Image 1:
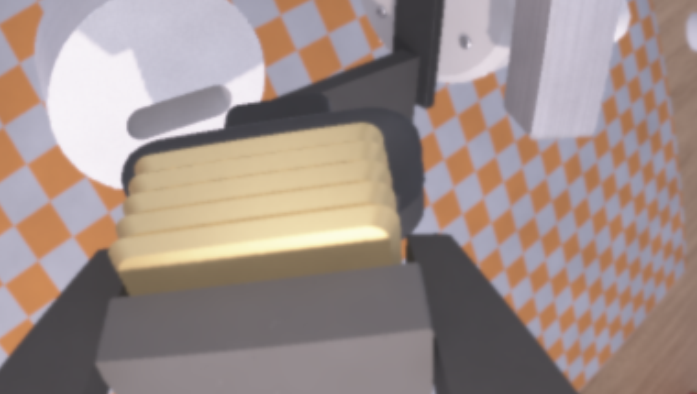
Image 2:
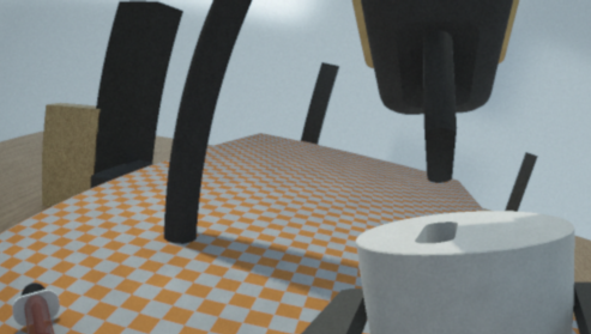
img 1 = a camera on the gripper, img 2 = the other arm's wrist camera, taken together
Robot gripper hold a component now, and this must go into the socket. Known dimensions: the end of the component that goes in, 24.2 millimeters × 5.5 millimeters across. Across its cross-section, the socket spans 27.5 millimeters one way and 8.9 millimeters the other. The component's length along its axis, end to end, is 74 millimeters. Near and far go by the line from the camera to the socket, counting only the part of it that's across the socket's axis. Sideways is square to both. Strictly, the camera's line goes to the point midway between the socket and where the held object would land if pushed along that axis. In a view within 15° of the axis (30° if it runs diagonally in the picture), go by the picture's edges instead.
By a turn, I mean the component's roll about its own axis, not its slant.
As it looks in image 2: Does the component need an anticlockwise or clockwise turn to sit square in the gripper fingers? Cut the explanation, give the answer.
anticlockwise

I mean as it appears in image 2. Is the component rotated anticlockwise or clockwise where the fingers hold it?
clockwise
